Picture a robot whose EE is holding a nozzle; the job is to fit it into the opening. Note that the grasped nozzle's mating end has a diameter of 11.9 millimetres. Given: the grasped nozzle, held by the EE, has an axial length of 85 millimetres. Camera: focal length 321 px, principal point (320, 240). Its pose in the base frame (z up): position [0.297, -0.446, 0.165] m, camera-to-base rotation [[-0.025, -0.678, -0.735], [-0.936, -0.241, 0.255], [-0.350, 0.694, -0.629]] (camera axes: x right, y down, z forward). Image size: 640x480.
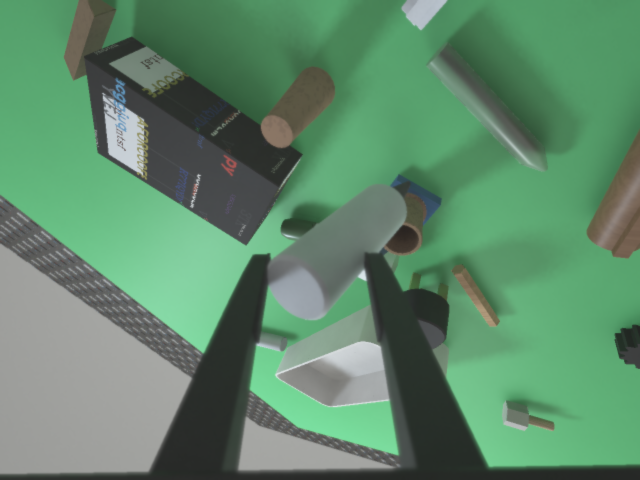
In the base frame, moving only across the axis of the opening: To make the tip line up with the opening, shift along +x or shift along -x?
-x
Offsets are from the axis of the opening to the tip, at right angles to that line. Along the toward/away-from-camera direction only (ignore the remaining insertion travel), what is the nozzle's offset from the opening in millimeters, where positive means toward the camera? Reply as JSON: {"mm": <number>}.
{"mm": 38.7}
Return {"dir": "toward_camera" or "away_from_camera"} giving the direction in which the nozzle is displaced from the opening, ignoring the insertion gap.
{"dir": "toward_camera"}
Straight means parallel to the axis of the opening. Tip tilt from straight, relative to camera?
4° away from the camera.
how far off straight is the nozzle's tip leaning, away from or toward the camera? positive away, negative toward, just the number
+4°
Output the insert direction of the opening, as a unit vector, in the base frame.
[-0.21, 0.09, -0.97]
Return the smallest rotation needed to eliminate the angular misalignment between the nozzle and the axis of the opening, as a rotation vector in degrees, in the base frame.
[17, -2, -4]
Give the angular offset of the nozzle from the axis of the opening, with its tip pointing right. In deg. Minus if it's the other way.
17
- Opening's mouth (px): (401, 239)
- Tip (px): (408, 183)
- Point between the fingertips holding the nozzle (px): (317, 258)
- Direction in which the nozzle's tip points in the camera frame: [0.53, -0.44, 0.73]
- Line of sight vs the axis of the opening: 34 deg
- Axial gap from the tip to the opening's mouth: 13.6 mm
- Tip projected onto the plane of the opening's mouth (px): (409, 171)
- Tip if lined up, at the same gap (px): (399, 254)
